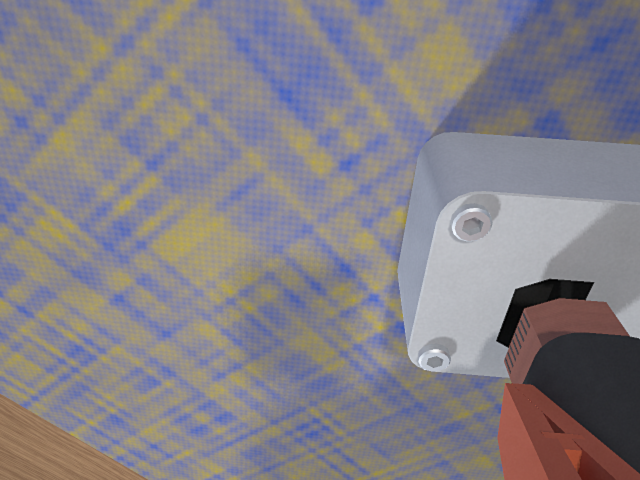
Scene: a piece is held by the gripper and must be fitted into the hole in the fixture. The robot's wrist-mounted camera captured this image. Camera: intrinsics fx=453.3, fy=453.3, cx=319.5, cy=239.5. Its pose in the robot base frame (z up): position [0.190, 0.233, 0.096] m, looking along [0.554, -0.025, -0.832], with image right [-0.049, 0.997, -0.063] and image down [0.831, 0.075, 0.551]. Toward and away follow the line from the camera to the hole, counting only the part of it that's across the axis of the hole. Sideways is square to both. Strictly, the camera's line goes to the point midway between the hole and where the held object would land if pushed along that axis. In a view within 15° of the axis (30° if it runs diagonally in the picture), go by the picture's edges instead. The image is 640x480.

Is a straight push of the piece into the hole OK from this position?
Yes. It's lined up and straight, so guide it straight in.
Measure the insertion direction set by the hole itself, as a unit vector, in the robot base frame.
[0.00, 0.00, -1.00]
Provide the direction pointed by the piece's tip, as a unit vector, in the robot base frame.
[0.00, 0.00, -1.00]
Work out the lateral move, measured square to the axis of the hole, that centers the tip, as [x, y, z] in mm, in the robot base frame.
[-0.1, 0.0, 0.0]
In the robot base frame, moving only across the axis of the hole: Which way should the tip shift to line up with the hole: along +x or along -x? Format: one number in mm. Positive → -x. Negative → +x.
0.1
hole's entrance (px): [540, 318]
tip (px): [548, 337]
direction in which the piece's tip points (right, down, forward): [0.06, -0.55, 0.83]
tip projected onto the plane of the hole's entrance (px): [539, 319]
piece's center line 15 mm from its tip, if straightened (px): [582, 406]
